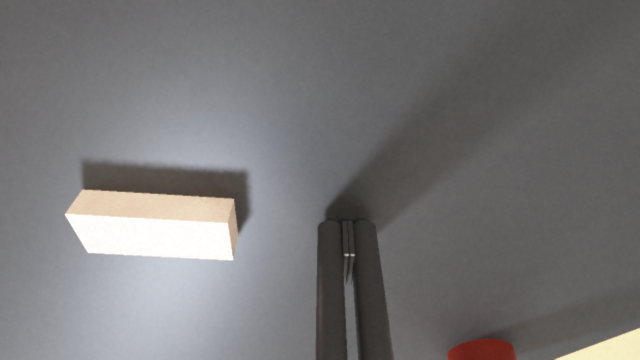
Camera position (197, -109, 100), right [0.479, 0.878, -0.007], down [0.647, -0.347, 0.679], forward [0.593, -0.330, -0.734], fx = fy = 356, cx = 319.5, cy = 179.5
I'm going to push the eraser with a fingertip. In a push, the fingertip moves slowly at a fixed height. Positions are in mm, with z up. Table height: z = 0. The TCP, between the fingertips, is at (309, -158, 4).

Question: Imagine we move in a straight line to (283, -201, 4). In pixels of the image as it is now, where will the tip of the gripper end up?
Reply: (227, 231)

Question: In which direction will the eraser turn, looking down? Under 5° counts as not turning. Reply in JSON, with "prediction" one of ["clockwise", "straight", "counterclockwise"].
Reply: {"prediction": "straight"}

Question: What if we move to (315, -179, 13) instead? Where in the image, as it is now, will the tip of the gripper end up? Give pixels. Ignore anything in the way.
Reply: (309, 272)

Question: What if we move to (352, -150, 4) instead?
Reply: (398, 279)
